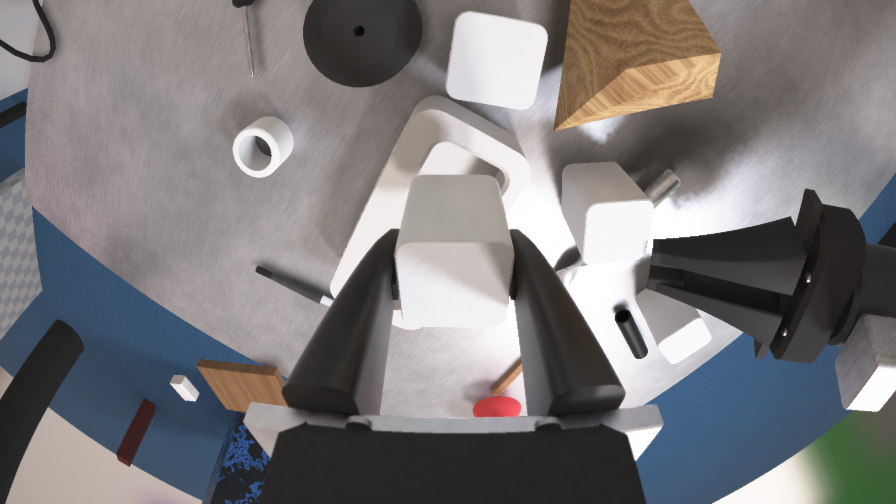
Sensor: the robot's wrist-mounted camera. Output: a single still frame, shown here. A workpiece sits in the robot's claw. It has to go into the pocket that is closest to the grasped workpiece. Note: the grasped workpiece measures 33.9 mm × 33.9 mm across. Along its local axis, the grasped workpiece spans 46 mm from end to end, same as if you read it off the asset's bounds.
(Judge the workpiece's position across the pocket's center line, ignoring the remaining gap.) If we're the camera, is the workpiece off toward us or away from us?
toward us
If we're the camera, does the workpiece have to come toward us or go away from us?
away from us
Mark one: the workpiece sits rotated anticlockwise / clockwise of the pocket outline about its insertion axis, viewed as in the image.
anticlockwise
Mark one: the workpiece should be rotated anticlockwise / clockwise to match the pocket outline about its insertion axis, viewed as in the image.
clockwise
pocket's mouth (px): [455, 190]
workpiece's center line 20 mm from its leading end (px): [454, 241]
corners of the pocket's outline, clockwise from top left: [439, 138], [511, 176], [470, 236], [402, 204]
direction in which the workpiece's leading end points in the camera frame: [0.01, -0.57, 0.82]
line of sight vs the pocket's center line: 26°
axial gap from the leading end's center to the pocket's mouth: 26.2 mm
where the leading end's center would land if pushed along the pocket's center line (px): [454, 185]
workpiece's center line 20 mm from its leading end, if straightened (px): [454, 241]
